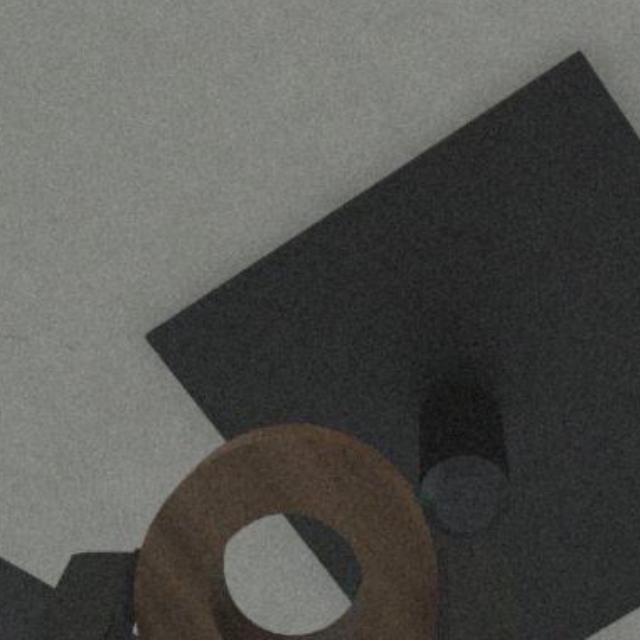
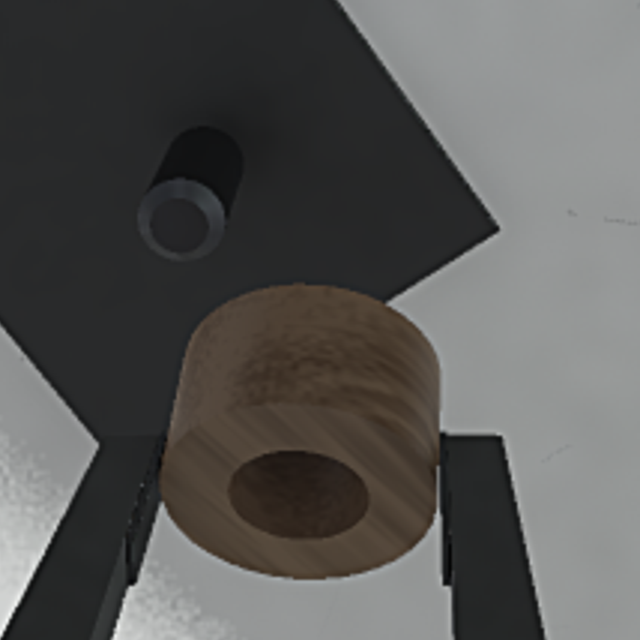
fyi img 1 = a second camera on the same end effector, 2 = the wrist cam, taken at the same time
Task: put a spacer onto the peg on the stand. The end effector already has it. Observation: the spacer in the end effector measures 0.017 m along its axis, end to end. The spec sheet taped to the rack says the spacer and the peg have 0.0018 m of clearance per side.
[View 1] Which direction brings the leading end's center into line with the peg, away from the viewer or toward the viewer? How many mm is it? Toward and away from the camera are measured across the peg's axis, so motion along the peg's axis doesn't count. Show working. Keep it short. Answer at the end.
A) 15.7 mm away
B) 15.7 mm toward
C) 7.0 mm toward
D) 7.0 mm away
View 1: leading end at (294, 563), peg at (466, 504)
View 2: leading end at (313, 374), peg at (179, 225)
Let g be the gap along the axis, d the offset away from view 1's camera, and s the offset to the right in view 1
s ≈ -20.3 mm
In view 1 it looks 5.3 mm out along the axis: 0.48 g + 0.87 d + 0.09 s = 5.3
In view 2 it looks 10.5 mm out along the axis: 0.41 g - 0.85 d + 0.33 s = 10.5
Solving: g = 27.5 mm, d = -7.0 mm
Answer: D

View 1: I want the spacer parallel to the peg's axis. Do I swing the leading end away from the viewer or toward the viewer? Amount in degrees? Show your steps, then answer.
Leading end at (294, 563)
10 mm back along its center line: (290, 579)
If it were straight, that would be at (287, 612)
The difference has a component of 30.1 px toward the viewer
At about 8.42 px/mm, that's 30.1 / 8.42 = 3.6 mm
Its tail end leans asin(3.6 / 10) = 21° that way, so its leading end points away from the viewer
Answer: 21 degrees toward

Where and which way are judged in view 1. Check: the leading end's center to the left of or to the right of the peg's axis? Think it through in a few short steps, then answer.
Leading end at (294, 563), peg at (466, 504)
Gap along the axis ≈ 27.6 mm
Pushed straight on, it lands at (309, 450)
Its miss has a component of 157.8 px to the left
Scale that way ≈ 7.76 px/mm
Offset = 157.8 / 7.76 = 20.3 mm
Answer: left
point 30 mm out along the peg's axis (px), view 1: (474, 636)
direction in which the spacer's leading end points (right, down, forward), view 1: [-0.03, 0.10, 0.99]
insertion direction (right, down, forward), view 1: [0.00, -0.26, 0.96]
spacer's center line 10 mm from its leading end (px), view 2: (305, 442)
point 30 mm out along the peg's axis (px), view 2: (139, 324)
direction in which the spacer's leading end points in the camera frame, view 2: [0.03, -0.59, 0.81]
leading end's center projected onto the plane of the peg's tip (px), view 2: (327, 278)
